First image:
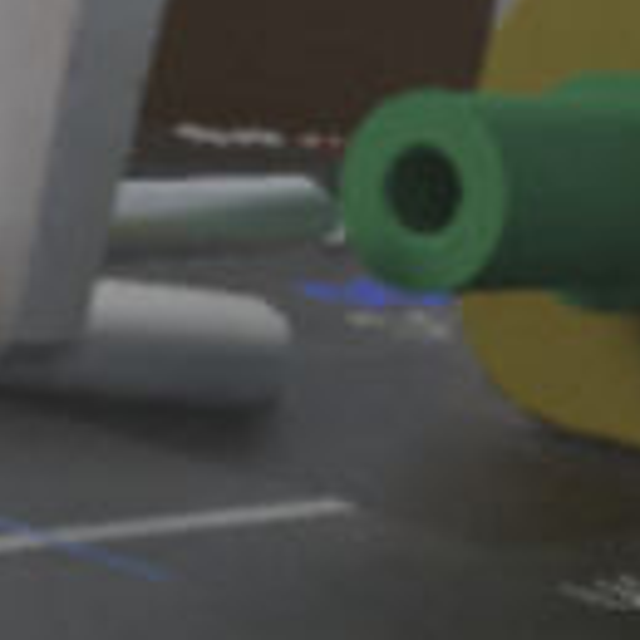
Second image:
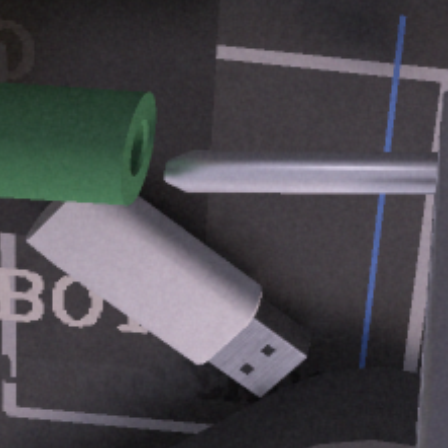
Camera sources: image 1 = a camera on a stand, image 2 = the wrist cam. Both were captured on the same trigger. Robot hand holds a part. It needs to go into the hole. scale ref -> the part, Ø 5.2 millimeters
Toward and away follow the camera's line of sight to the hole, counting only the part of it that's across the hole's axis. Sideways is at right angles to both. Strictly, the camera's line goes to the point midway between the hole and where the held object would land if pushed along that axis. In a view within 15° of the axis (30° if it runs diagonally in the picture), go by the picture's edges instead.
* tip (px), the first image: [324, 215]
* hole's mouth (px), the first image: [421, 193]
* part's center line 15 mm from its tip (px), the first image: [192, 221]
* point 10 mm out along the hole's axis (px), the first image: [331, 194]
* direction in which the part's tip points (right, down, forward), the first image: [0.52, 0.04, 0.85]
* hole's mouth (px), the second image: [139, 147]
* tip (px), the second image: [167, 170]
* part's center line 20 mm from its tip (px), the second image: [314, 172]
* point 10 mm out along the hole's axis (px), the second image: [215, 152]
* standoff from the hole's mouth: 2.9 mm
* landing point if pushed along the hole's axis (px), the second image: [146, 169]
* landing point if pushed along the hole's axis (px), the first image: [350, 215]
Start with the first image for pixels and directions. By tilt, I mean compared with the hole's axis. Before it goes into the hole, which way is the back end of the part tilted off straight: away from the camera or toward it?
The back end is tilted 4° toward the camera.
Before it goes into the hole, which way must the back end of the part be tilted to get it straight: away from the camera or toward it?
The back end must be tilted 4° away from the camera.
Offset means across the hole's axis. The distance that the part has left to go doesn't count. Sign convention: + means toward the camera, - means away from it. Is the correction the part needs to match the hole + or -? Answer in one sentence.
The correction is +.
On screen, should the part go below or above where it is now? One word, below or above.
above
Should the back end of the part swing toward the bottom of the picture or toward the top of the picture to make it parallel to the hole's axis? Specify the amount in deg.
1° up
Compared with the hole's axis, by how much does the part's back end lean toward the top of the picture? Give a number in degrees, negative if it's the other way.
-1
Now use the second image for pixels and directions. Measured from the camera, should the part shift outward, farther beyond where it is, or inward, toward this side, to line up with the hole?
Inward
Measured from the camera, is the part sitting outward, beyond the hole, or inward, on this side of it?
Outward
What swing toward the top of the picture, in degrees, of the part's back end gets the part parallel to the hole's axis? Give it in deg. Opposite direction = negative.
-3
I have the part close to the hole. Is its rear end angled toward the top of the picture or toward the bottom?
Top
